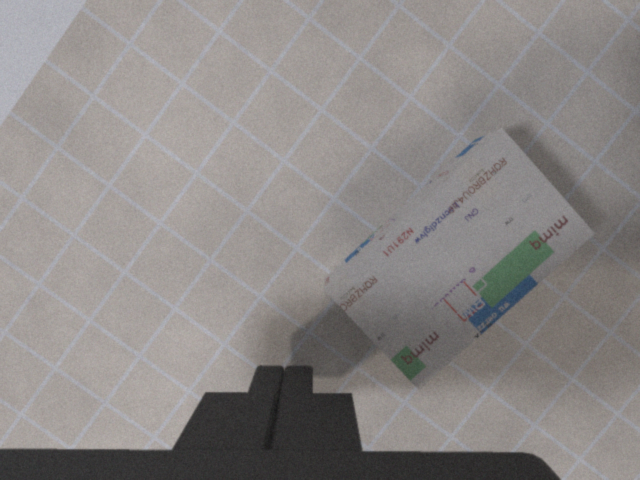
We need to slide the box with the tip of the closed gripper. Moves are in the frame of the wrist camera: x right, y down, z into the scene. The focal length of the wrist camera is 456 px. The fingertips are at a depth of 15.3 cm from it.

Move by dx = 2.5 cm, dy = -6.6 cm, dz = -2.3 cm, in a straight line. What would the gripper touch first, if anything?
The box

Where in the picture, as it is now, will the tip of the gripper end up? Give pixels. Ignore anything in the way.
[365, 180]

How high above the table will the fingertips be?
2.6 cm
